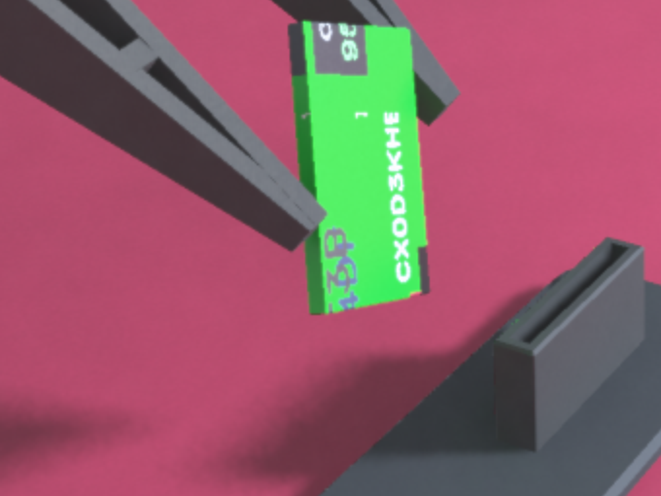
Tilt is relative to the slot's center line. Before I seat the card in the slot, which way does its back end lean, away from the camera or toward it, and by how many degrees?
Away from the camera, by 28 degrees.

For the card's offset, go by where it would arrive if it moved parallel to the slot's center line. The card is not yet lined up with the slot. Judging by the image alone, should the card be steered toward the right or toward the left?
Toward the right

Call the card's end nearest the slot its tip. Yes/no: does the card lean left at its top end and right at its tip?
yes

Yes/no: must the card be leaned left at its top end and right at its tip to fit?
no

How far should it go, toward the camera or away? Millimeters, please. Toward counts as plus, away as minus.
-9.0 mm

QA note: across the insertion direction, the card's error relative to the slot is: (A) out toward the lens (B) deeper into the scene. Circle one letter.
A

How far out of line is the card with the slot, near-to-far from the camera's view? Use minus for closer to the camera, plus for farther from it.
-9.0 mm
